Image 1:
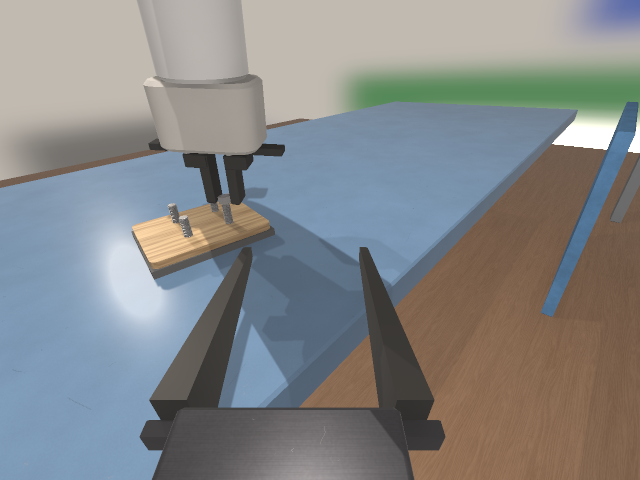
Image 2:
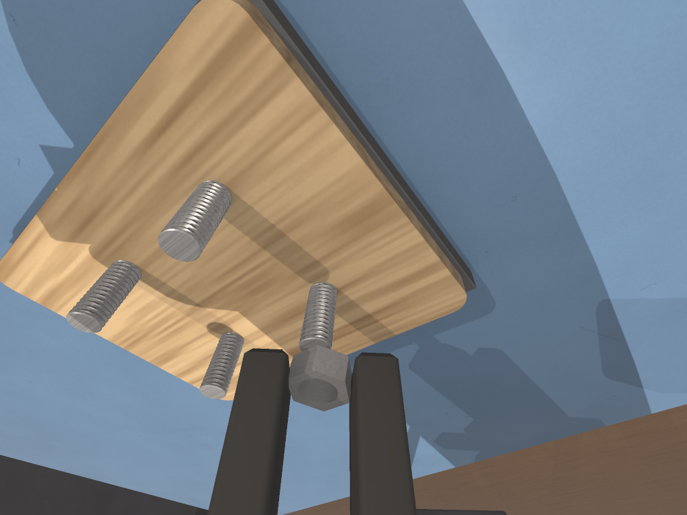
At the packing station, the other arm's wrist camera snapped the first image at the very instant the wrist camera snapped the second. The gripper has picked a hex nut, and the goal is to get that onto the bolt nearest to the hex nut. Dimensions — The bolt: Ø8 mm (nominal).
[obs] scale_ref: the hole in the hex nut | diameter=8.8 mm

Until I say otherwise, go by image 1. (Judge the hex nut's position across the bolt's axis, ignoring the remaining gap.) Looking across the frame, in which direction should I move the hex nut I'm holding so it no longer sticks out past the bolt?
To the left.

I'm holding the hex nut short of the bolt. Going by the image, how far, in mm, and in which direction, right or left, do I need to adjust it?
2 mm, left

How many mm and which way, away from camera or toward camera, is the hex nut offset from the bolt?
3 mm toward the camera.

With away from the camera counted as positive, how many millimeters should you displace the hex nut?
3 mm

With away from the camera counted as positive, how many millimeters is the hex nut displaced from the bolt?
-3 mm

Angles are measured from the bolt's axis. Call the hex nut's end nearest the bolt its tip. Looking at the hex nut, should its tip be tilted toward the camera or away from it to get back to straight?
away

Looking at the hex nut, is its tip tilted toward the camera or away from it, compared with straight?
toward
